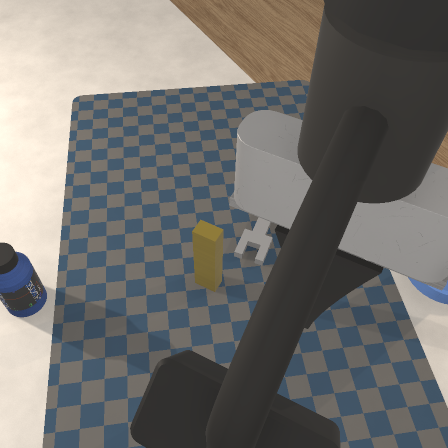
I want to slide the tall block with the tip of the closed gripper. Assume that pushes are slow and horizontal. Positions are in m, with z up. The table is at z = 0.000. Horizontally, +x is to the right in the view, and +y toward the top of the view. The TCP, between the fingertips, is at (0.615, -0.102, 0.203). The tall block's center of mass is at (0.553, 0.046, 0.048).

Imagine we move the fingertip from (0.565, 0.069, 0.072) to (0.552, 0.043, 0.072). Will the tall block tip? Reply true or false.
true
